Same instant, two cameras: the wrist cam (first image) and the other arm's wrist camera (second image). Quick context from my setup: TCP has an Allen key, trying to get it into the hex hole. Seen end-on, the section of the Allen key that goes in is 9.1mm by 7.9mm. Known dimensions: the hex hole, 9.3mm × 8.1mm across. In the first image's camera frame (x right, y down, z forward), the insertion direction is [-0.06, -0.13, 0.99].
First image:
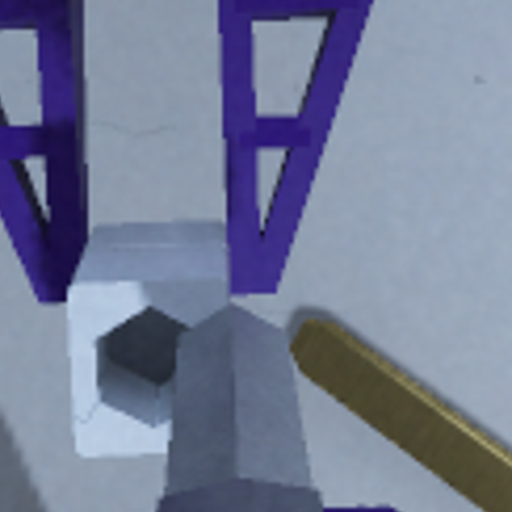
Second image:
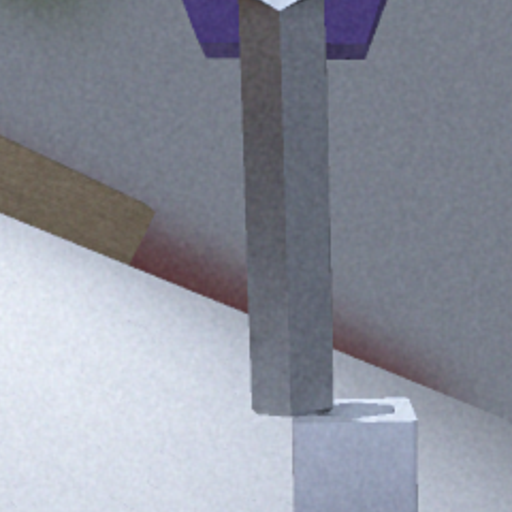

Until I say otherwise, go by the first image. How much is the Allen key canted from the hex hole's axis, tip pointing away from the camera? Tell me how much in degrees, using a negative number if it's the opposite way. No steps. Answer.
0
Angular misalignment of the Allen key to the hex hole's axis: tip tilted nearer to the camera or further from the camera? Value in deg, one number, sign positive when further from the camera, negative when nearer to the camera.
0
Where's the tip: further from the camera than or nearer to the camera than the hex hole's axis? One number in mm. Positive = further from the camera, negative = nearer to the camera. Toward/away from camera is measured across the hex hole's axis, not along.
-0.8
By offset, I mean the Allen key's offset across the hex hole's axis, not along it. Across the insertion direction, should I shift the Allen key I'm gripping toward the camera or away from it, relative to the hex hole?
I should shift it away from the camera.
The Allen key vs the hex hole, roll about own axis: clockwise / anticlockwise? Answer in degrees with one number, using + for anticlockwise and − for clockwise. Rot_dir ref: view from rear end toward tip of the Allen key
0
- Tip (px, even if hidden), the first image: (233, 361)
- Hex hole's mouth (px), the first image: (151, 367)
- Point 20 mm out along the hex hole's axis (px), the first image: (138, 459)
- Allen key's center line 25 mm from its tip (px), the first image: (238, 479)
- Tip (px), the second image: (294, 410)
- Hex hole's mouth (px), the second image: (354, 409)
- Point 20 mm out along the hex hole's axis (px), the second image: (350, 209)
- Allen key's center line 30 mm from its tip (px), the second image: (286, 102)
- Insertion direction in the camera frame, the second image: [0.01, 0.99, 0.11]
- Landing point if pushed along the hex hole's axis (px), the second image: (294, 411)
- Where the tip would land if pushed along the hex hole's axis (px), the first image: (233, 360)
